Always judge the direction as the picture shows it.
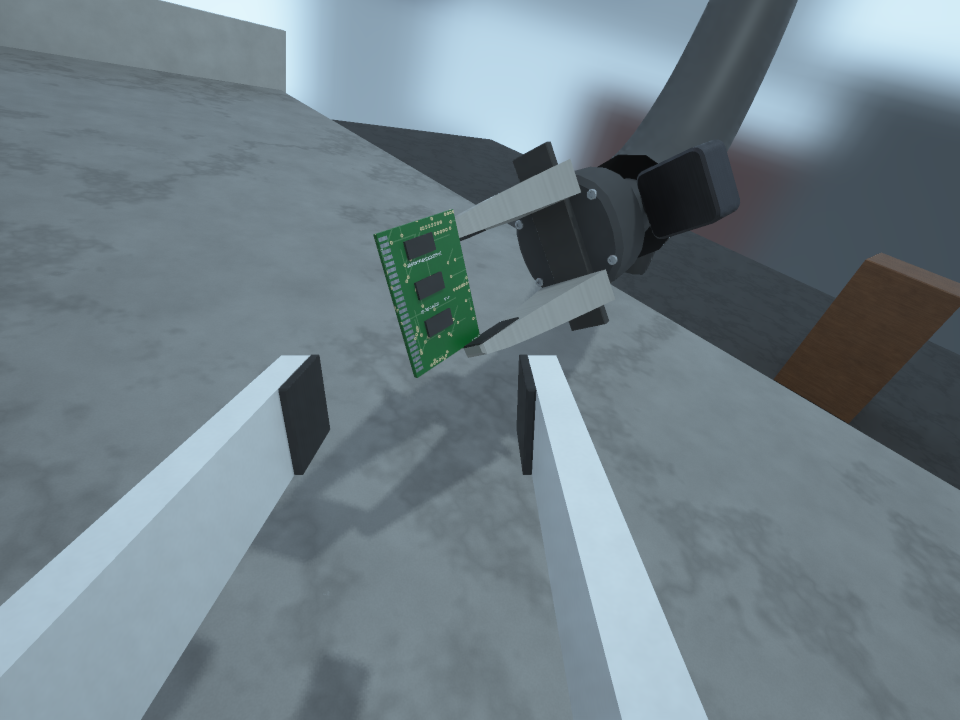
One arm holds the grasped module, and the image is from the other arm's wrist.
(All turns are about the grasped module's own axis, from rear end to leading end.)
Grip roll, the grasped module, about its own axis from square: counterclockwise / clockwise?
Clockwise
